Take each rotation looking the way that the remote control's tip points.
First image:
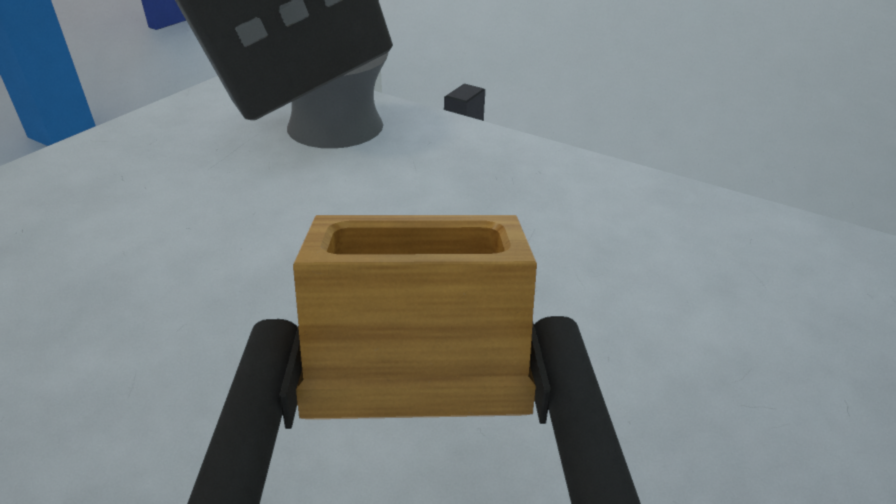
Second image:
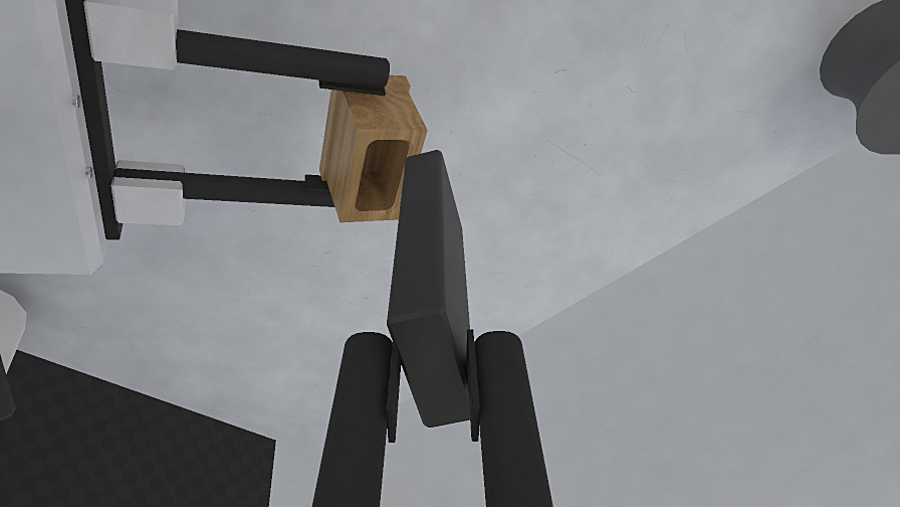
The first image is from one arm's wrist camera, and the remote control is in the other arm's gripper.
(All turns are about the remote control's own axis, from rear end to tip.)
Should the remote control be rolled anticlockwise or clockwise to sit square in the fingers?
Clockwise

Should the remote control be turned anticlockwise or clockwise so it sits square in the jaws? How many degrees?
Clockwise, 14°
